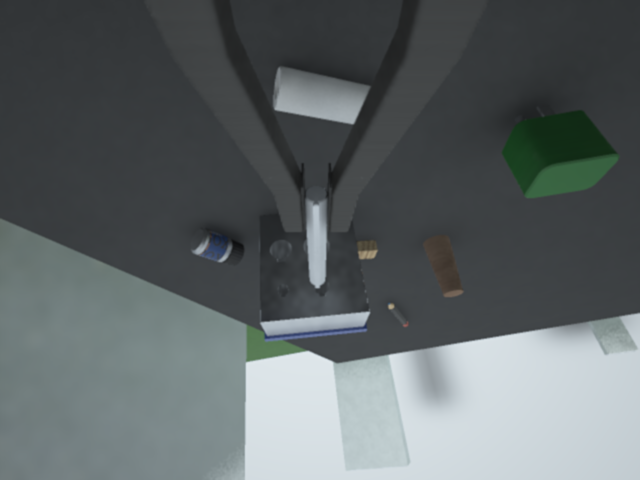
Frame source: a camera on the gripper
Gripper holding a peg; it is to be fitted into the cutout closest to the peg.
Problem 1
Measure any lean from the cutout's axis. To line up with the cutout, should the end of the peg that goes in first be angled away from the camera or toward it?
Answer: away

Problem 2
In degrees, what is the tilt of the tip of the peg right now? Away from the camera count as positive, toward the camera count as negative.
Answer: -2.3°

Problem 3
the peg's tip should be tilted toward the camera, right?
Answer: no

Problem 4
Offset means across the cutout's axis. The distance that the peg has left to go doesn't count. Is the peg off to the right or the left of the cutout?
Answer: It's off to the left.

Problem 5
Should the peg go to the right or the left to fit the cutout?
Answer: It should go to the right.

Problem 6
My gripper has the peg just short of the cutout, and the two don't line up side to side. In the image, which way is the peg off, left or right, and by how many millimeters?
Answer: Left, 2.6 mm

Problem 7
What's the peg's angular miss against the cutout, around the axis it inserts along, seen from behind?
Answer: 5.7 degrees clockwise

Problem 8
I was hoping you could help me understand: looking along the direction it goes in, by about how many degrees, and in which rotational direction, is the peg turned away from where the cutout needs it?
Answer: 5.7° clockwise

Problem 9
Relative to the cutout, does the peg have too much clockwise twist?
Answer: Yes.
